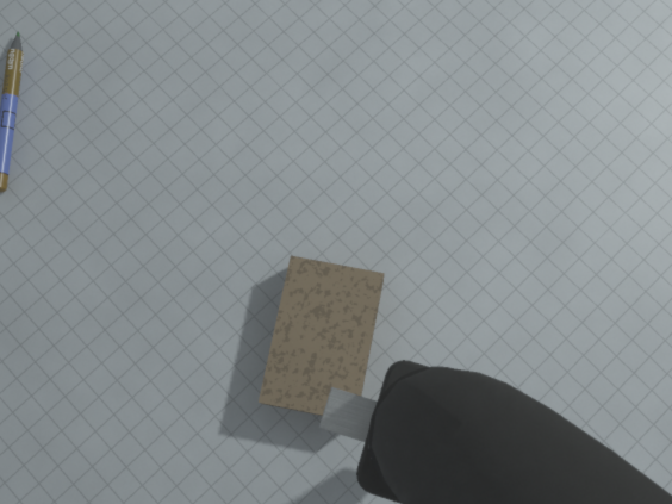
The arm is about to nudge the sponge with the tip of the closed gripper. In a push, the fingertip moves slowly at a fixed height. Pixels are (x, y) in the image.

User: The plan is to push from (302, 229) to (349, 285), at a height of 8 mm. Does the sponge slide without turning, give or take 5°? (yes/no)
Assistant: no
